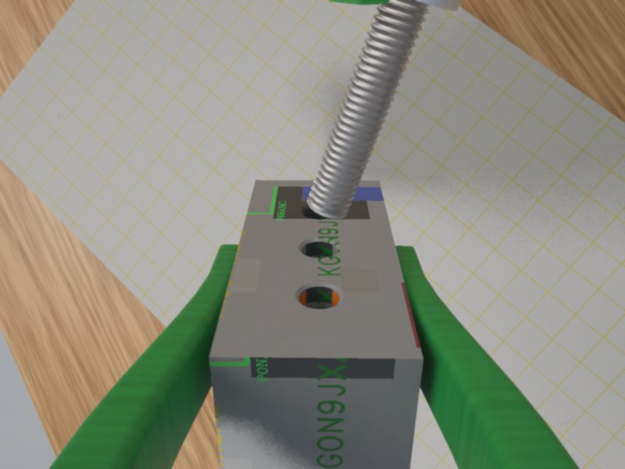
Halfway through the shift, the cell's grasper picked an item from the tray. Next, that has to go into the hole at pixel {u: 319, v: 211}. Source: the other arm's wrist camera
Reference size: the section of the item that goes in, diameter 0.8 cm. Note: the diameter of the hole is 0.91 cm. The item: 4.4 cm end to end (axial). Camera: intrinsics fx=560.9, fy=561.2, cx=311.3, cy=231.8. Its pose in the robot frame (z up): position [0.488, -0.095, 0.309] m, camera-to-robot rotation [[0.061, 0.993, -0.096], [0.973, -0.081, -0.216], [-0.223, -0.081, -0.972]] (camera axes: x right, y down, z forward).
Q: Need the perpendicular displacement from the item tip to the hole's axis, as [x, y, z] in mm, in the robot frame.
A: [-28.0, -8.4, -41.9]
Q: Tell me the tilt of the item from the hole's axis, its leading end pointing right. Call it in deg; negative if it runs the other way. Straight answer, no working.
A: -18
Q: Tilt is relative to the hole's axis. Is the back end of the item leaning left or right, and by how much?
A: Right, 18°
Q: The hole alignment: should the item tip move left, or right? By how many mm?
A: Left, 1.7 mm
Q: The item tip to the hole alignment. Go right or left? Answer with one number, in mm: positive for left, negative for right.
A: 1.7
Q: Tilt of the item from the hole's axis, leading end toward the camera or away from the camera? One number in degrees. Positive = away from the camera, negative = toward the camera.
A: 3
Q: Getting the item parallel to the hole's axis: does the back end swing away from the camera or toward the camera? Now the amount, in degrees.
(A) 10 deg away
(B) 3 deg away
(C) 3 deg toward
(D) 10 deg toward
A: B
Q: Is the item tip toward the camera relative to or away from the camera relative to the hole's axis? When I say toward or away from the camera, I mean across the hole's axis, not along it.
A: Toward
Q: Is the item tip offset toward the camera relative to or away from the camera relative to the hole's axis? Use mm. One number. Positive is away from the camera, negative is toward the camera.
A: -51.0
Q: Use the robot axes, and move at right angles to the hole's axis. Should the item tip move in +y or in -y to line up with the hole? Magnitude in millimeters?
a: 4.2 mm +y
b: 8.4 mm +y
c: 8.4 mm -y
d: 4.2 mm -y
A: c
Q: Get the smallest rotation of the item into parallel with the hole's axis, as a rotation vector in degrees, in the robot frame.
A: [10, 0, 15]
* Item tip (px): (326, 207)
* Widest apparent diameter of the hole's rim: 32 px
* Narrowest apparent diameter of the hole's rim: 14 px
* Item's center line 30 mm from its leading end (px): (388, 47)
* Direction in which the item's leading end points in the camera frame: [-0.31, 0.81, 0.49]
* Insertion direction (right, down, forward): [0.00, 0.89, 0.46]
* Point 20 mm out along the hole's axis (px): (319, 143)
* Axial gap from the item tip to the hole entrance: 25.2 mm
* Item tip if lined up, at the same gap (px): (320, 125)
